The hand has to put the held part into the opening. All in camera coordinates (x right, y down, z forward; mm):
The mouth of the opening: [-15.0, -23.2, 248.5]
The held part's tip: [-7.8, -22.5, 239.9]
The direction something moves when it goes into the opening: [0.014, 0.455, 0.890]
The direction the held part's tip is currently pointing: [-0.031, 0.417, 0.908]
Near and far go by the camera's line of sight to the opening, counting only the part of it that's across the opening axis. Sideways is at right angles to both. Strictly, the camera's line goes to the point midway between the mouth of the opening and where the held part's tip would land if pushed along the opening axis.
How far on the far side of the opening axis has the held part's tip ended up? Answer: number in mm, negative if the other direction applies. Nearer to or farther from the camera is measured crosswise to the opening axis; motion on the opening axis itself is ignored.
-5.4
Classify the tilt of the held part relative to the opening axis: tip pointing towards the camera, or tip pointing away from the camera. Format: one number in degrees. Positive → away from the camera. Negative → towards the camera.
3
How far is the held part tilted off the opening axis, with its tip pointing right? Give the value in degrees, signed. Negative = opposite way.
-2
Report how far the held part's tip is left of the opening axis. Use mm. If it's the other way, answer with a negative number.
-6.8
